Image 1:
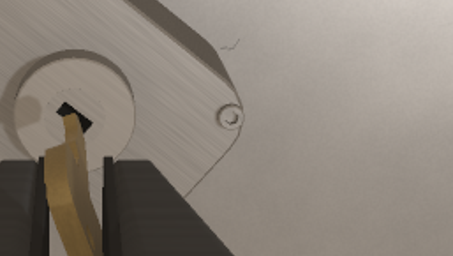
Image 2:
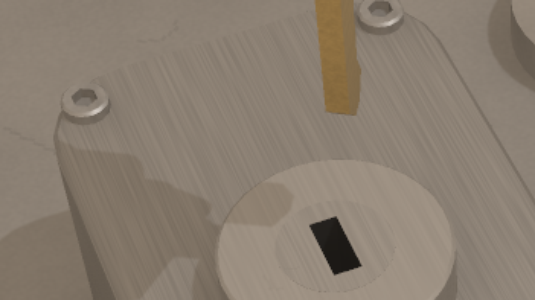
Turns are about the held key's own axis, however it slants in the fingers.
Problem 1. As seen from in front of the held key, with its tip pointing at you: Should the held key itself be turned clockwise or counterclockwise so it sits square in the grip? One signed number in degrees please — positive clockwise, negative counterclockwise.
-19
